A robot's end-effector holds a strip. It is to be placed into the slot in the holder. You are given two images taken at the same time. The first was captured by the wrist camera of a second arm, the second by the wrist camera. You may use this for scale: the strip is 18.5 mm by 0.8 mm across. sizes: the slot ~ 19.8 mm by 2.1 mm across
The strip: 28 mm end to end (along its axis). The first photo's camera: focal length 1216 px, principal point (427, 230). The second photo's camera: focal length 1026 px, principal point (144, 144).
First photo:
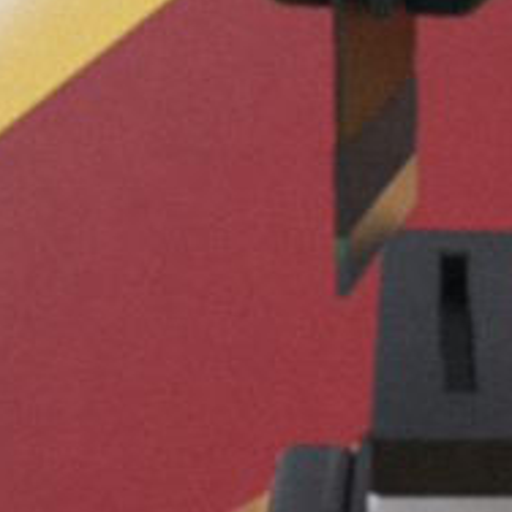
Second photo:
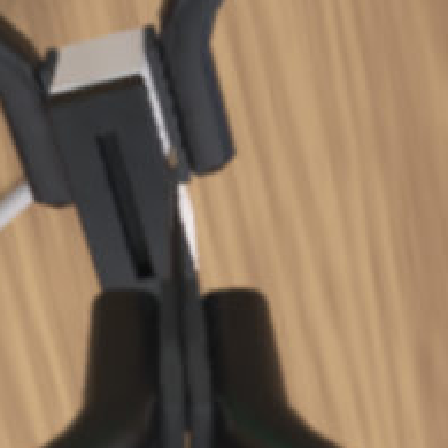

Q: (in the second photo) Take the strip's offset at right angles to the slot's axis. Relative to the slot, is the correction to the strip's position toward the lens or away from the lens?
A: Away from the lens

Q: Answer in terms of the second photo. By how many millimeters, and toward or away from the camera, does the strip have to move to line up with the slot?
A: 2 mm away from the camera.

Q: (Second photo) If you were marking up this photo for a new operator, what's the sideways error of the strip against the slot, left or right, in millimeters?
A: Right, 5 mm

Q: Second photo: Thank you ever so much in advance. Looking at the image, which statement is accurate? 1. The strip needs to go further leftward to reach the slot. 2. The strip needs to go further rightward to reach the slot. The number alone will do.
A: 1

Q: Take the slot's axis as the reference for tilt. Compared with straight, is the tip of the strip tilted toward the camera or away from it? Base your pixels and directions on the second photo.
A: The tip is tilted 4° toward the camera.

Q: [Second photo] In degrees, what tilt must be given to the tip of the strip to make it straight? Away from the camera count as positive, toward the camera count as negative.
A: +4°

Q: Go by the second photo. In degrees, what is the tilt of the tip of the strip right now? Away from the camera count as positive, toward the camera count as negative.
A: -4°

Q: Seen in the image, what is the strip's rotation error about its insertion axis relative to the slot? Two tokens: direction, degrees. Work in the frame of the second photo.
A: clockwise 14
